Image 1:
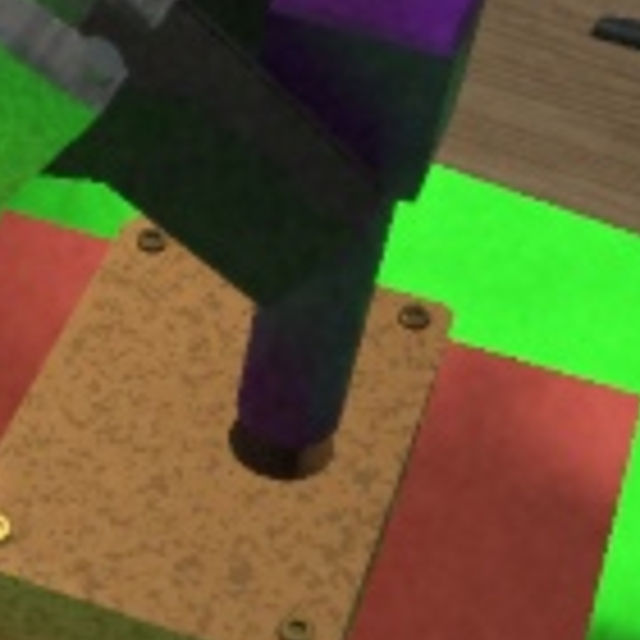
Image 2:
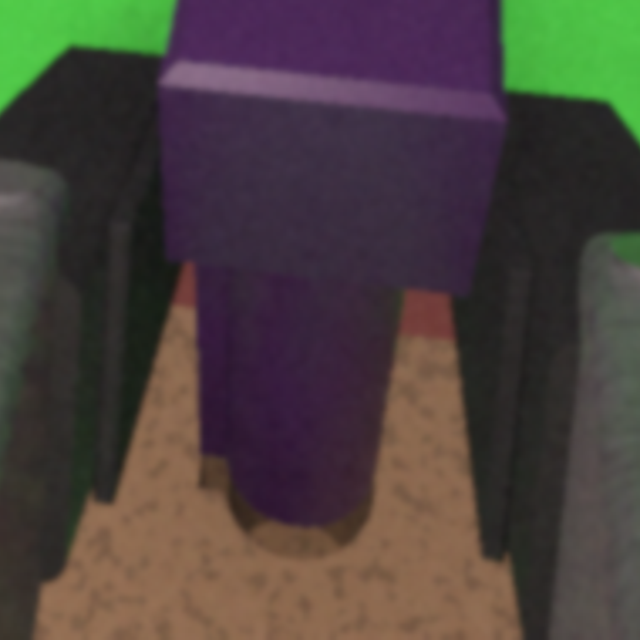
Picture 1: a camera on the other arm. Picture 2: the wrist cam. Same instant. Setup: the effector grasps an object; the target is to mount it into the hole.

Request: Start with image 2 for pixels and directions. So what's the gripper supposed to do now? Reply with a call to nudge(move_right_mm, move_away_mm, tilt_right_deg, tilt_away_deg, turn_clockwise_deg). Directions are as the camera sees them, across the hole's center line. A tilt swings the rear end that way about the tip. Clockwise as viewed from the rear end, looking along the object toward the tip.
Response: nudge(0.0, 0.0, 0, 0, 0)
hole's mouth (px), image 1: x=281, y=441
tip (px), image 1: x=288, y=412
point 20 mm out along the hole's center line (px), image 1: x=305, y=336
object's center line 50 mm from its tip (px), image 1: x=357, y=107
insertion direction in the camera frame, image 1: [-0.04, 0.63, 0.77]
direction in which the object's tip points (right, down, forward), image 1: [-0.04, 0.63, 0.77]
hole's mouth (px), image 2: x=298, y=480
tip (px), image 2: x=300, y=453
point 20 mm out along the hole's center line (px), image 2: x=307, y=379
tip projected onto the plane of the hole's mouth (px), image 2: x=298, y=480
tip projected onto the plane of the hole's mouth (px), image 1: x=281, y=441
